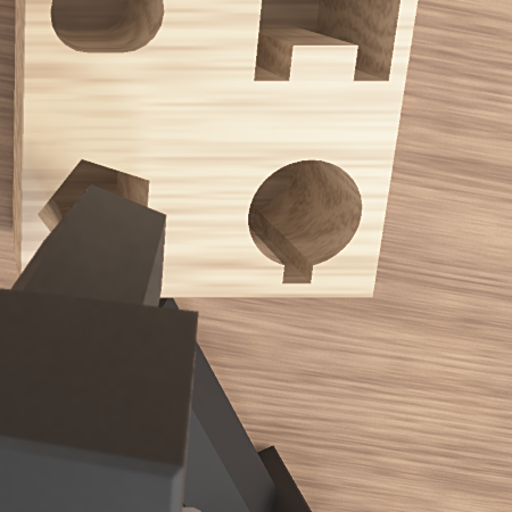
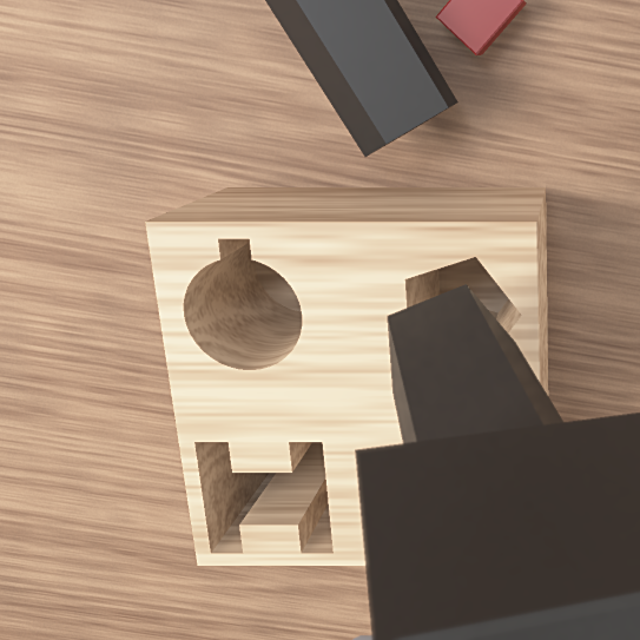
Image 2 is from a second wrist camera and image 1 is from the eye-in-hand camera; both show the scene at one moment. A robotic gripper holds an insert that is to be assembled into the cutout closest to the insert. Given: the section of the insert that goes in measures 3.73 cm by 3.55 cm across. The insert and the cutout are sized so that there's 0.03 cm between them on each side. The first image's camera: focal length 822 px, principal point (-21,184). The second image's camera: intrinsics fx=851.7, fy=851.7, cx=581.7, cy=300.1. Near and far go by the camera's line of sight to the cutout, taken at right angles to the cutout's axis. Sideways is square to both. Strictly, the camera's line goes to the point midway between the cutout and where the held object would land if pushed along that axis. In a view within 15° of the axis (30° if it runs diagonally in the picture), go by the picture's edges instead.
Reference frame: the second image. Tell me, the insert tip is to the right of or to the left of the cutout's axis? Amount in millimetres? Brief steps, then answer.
Tip at (447,349), cutout at (458,315)
Gap along the axis ≈ 30.1 mm
Pushed straight in, it lands at (461,315)
Its miss has a component of 3.4 px right
Scale that way ≈ 3.2 px/mm
Offset = 3.4 / 3.2 = 1.1 mm
So: right, 1.1 mm
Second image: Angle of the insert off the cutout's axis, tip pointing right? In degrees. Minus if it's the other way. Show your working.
Tip at (447,349)
50 mm back along its center line: (478,428)
If it were straight, that would be at (413,426)
The difference has a component of 60.4 px right
At about 4.43 px/mm, that's 60.4 / 4.43 = 13.6 mm
Its rear end leans asin(13.6 / 50) = 16° that way, so its tip points left
So: -16
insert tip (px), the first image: (108,247)
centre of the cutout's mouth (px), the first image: (98,214)
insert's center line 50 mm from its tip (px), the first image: (79,314)
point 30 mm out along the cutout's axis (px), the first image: (112,248)
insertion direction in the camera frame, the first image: [0.00, -0.29, 0.96]
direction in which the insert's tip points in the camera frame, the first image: [0.29, -0.25, 0.93]
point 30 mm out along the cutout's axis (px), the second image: (443,347)
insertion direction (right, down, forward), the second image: [0.00, -0.29, 0.96]
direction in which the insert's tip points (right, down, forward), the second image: [-0.29, -0.31, 0.91]
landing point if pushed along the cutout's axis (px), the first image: (95,213)
